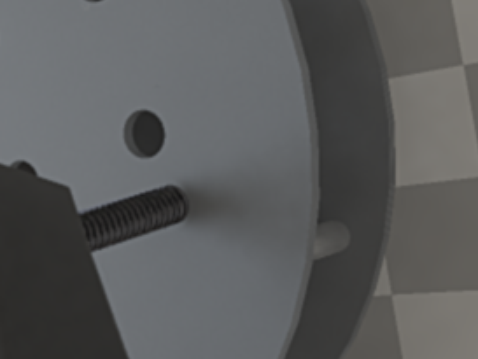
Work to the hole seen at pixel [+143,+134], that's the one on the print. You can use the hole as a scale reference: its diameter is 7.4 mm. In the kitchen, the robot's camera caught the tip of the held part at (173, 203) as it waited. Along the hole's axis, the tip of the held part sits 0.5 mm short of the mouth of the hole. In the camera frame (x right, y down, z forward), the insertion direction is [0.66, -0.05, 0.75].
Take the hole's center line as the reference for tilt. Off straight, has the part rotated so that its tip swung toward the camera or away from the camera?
Toward the camera
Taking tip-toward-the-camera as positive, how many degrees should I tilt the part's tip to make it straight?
-5 degrees
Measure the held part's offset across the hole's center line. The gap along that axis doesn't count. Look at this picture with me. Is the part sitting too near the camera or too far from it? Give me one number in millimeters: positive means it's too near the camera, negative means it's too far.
+3.3 mm
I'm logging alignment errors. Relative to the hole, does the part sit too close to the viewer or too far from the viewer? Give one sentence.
It sits too close to the viewer.
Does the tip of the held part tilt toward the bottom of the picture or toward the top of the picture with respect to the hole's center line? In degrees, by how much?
up, 4°
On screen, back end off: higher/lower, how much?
Lower, 4°
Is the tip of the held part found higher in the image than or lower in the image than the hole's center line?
lower
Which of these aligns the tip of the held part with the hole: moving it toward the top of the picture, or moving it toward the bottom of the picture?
up
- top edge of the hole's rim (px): (139, 109)
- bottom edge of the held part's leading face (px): (177, 223)
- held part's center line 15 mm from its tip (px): (108, 224)
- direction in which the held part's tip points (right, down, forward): [0.71, -0.13, 0.69]
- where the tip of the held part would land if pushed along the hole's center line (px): (174, 203)
